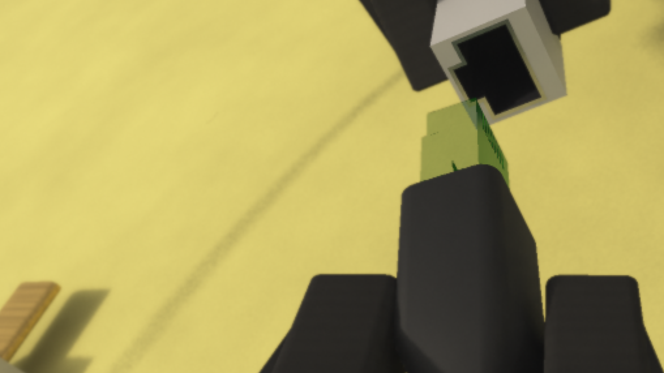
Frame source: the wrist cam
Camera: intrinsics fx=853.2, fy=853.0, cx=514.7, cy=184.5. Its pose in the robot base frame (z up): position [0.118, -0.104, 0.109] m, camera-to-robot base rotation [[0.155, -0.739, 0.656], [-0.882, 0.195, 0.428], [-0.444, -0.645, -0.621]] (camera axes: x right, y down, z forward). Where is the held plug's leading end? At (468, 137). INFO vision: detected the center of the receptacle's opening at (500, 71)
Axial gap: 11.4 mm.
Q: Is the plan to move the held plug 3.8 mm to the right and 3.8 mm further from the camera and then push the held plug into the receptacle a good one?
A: Not yet. That move goes the wrong way. Swing the held plug's tail end 4° to the left and 7° nearer to the camera, pivoting on its tip. Roll it 4° anticlockwise, as seen from its tail end. Shift the held plug 3.8 mm to the right and 3.8 mm nearer to the camera. Then slide it straight in.
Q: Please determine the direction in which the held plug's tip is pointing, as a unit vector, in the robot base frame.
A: [0.97, 0.23, 0.01]
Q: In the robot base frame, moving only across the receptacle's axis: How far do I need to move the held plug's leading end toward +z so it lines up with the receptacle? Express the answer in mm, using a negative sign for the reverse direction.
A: 1.4
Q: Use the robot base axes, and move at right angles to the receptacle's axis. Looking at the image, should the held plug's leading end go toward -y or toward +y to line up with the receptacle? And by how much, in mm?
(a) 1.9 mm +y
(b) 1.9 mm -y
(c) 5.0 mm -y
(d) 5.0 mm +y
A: c
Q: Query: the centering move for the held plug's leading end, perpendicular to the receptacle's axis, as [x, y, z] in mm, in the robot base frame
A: [1.4, -5.0, 1.4]
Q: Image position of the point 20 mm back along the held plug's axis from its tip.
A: (471, 250)
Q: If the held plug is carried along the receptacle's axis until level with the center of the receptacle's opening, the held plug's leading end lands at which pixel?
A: (471, 93)
